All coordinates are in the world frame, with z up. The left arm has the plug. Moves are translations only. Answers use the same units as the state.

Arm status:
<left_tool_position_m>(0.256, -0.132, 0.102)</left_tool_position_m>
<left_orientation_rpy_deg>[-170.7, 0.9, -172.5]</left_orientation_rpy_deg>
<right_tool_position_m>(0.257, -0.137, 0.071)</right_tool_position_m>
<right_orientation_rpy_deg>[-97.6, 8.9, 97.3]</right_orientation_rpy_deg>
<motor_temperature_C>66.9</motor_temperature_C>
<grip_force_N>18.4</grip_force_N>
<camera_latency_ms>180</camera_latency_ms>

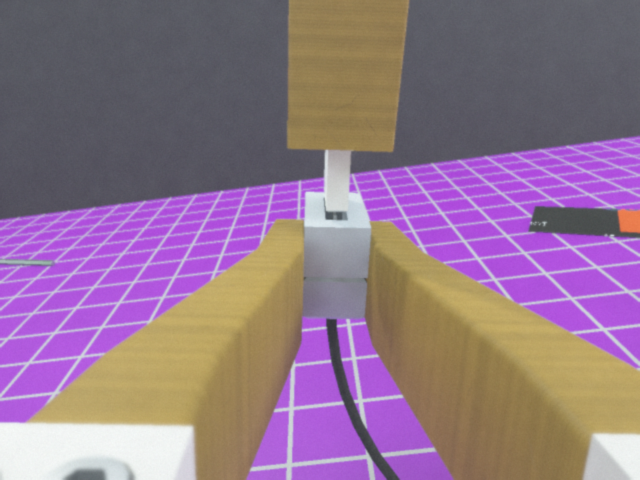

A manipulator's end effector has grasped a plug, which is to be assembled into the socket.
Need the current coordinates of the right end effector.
(0.257, -0.137, 0.071)
